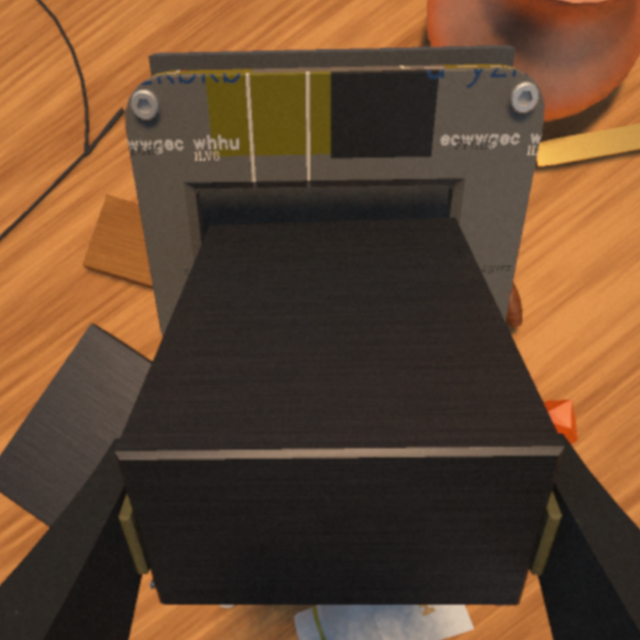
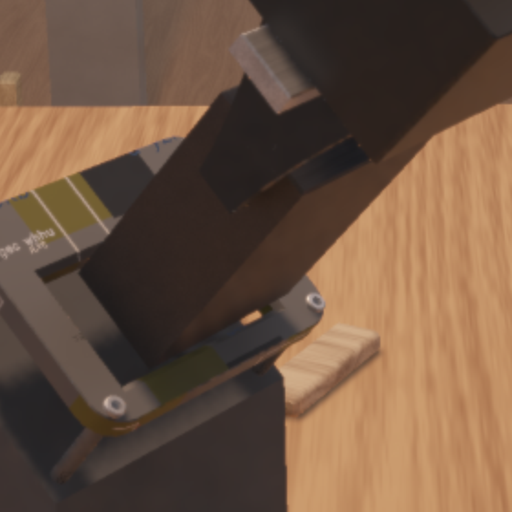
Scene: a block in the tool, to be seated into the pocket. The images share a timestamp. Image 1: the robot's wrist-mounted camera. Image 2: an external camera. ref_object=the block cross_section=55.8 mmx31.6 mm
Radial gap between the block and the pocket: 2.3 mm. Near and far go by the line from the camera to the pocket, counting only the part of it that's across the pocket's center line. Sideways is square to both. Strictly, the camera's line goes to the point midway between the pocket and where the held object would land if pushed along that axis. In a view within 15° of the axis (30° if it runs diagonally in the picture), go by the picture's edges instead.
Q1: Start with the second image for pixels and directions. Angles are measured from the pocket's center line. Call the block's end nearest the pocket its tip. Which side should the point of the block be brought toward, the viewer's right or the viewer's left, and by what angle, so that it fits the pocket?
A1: The viewer's right, 2°
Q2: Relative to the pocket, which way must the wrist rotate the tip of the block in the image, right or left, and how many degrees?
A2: Right, 2 degrees
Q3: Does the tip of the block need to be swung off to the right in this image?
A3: Yes.
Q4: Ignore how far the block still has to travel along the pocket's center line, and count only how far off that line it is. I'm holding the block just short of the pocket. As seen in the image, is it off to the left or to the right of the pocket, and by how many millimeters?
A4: To the right, 3 mm
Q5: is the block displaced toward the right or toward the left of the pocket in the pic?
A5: toward the right
